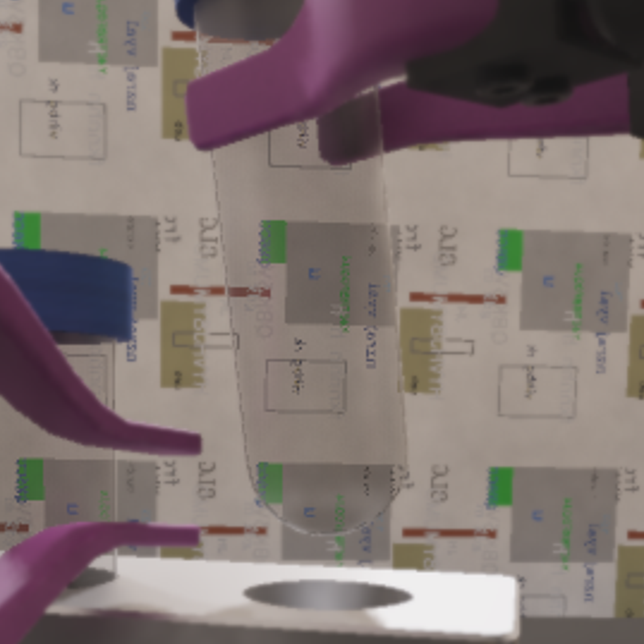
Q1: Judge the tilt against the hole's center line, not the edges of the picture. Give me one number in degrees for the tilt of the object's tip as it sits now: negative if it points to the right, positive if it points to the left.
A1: -7°
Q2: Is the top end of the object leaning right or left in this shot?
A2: Left.
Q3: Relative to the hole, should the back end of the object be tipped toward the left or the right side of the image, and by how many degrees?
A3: Toward the right side, 7 degrees
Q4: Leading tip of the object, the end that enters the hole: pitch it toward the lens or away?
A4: Toward the lens
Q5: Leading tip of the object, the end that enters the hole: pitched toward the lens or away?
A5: Away
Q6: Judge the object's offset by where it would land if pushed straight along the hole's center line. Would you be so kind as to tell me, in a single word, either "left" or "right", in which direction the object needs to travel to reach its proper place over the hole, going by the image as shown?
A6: left
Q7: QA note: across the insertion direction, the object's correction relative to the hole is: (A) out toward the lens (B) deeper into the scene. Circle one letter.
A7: A
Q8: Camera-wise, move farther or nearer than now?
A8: Nearer
